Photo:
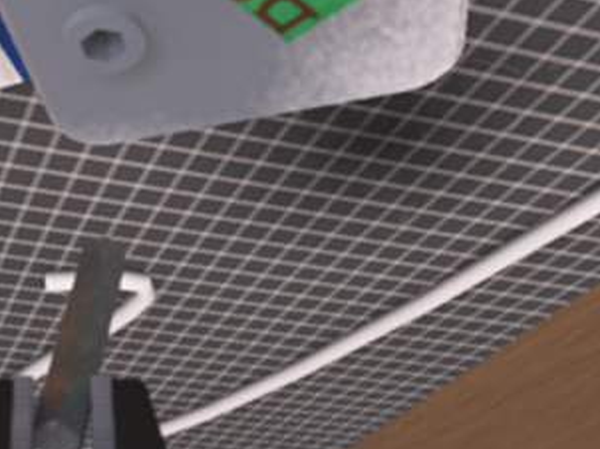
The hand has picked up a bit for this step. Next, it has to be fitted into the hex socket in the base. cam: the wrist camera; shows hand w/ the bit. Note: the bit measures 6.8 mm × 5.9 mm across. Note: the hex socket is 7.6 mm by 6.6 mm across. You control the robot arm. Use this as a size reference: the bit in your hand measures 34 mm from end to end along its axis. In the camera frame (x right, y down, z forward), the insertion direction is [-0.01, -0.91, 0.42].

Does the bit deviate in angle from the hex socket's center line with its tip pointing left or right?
Right
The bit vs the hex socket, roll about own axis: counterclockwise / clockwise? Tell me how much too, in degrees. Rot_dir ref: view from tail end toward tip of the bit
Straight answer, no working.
16° clockwise
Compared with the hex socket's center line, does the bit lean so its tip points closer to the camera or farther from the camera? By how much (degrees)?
19° farther
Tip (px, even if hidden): (105, 252)
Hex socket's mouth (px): (103, 45)
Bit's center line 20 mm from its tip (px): (78, 355)
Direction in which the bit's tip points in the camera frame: [0.20, -0.71, 0.68]
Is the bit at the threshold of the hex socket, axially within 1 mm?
No
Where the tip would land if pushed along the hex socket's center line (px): (98, 45)
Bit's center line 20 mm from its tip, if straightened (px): (109, 385)
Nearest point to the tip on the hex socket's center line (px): (110, 253)
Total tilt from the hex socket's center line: 22°
